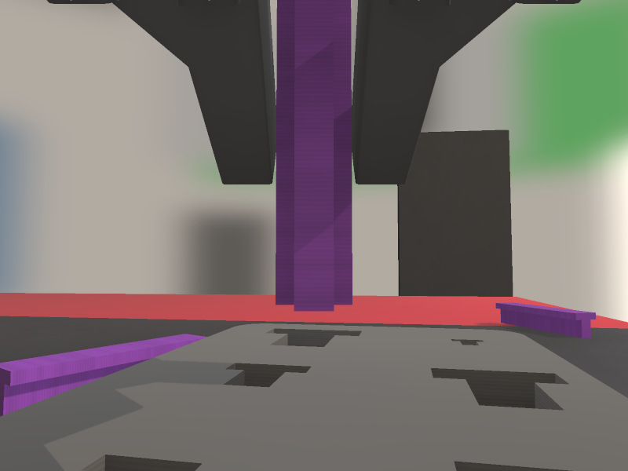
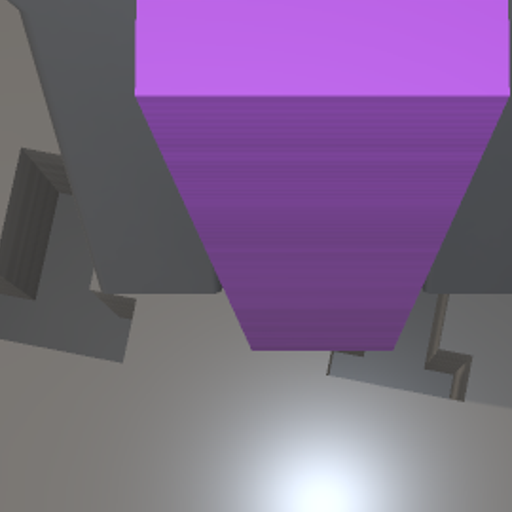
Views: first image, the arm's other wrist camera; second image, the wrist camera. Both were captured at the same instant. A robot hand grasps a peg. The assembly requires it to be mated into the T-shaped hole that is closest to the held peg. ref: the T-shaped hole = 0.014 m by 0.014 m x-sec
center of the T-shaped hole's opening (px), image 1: (260, 374)
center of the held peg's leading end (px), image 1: (313, 306)
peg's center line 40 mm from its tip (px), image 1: (313, 61)
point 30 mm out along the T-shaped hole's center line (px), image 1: (261, 190)
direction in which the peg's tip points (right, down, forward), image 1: [0.00, 1.00, -0.06]
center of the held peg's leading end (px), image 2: (322, 280)
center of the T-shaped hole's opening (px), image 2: (408, 320)
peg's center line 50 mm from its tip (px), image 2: (322, 55)
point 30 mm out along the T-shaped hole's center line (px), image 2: (440, 251)
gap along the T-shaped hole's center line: 11.0 mm
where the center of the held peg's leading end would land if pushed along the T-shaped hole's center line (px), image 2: (322, 302)
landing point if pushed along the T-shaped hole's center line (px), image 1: (313, 377)
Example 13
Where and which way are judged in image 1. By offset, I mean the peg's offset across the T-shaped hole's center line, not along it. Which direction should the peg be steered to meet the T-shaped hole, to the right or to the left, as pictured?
It should be steered to the left.
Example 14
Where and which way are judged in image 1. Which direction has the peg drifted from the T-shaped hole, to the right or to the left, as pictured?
It has drifted to the right.
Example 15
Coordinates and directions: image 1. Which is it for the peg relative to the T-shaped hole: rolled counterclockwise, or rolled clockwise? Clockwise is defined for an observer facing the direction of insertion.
counterclockwise
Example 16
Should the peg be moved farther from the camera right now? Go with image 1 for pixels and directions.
Yes
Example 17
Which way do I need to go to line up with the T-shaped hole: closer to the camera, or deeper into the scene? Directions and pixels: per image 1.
Deeper into the scene.
